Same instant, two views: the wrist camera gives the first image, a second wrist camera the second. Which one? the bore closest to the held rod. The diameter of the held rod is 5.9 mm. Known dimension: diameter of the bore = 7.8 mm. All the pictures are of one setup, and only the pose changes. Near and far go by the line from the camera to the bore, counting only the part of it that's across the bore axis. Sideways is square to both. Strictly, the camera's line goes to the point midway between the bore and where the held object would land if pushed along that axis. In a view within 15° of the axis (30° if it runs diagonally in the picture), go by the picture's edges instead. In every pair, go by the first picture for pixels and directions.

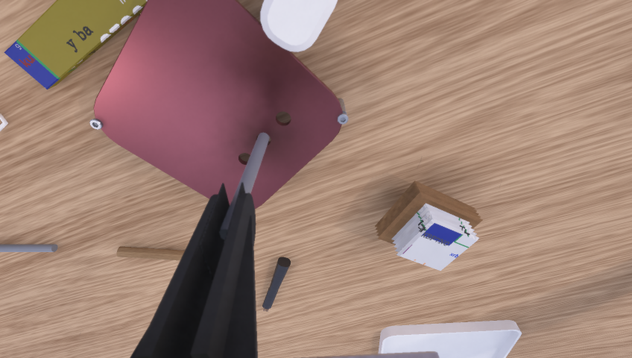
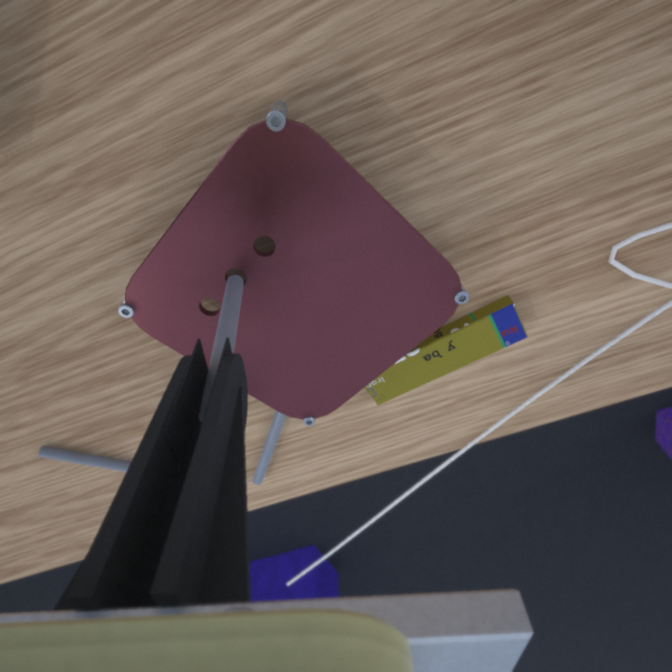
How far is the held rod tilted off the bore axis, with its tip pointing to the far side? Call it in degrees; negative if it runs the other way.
-2
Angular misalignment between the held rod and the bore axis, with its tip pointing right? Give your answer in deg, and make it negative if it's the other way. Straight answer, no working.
3
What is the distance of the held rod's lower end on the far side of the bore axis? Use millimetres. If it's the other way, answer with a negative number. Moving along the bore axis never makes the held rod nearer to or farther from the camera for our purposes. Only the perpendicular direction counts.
-1.6
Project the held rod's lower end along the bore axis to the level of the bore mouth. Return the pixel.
[263, 137]
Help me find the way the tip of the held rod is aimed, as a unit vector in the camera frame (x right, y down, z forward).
[0.05, -0.61, 0.79]

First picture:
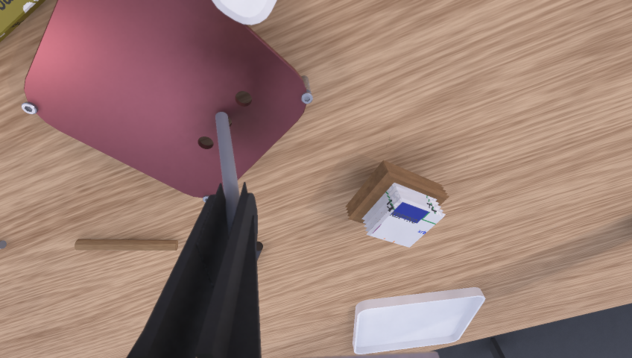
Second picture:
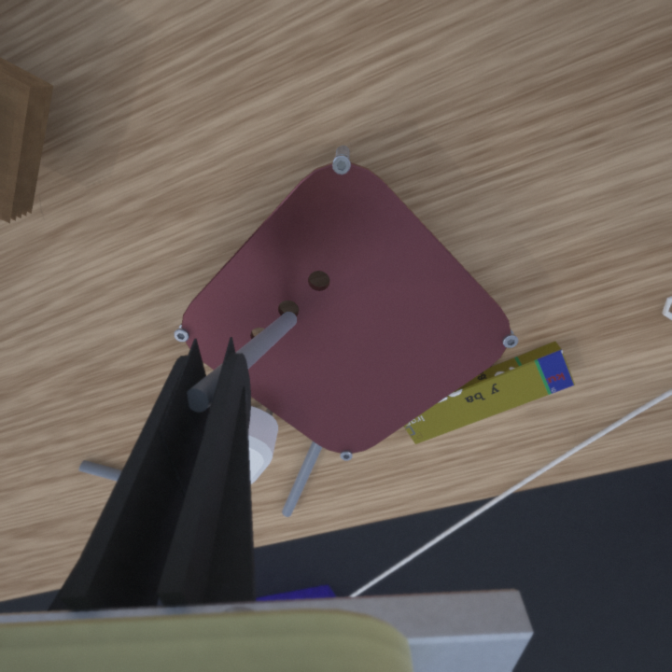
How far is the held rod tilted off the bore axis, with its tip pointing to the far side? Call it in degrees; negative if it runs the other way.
-8
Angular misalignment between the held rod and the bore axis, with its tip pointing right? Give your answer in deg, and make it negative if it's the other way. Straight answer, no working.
-15
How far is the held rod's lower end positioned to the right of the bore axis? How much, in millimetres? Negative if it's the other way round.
-1.6
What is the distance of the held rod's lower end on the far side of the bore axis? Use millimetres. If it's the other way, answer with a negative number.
-3.0
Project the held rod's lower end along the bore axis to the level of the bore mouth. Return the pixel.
[221, 115]
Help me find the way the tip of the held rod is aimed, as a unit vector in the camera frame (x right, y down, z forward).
[-0.27, -0.78, 0.57]
